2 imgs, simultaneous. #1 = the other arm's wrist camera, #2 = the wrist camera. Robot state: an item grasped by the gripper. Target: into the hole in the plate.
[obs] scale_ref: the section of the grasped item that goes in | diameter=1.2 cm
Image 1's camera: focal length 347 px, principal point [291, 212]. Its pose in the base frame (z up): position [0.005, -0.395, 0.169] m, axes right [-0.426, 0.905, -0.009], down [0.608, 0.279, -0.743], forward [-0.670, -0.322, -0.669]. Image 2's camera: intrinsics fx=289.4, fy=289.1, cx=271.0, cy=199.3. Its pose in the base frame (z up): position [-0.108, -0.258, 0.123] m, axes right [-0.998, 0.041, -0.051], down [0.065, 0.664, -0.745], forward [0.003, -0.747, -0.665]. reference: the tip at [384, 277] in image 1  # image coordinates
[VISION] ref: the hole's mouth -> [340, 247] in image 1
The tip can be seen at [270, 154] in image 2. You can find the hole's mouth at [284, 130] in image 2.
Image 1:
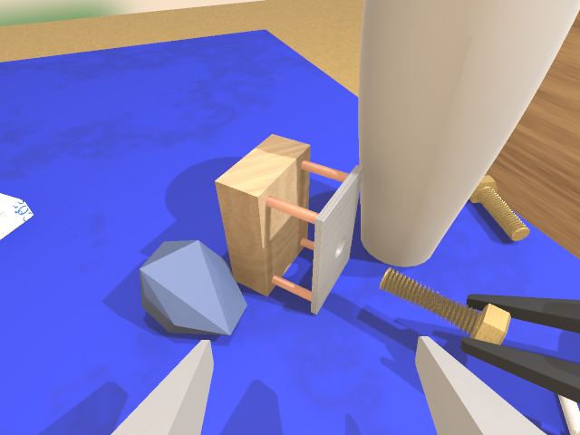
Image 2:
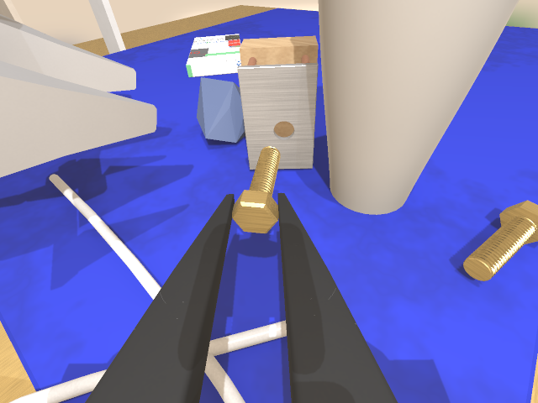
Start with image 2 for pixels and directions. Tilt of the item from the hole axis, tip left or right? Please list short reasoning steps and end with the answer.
Tip at [270, 154]
50 mm back along its center line: [254, 216]
If it were straight, that would be at [265, 216]
The difference has a component of 11.4 px left
At about 2.24 px/mm, that's 11.4 / 2.24 = 5.1 mm
Its back end leans asin(5.1 / 50) = 6° that way, so its tip points right
Answer: right
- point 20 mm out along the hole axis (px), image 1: [376, 261]
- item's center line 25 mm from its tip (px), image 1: [435, 303]
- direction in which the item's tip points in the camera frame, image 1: [-0.81, -0.39, 0.44]
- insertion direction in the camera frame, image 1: [-0.87, -0.33, 0.38]
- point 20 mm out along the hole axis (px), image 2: [283, 147]
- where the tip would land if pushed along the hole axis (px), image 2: [272, 131]
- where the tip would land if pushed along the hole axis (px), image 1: [334, 257]
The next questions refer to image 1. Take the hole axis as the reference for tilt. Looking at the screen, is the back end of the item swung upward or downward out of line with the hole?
downward
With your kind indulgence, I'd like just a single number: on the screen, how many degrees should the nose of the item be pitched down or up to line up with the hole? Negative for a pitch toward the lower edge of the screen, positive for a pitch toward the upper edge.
-4°
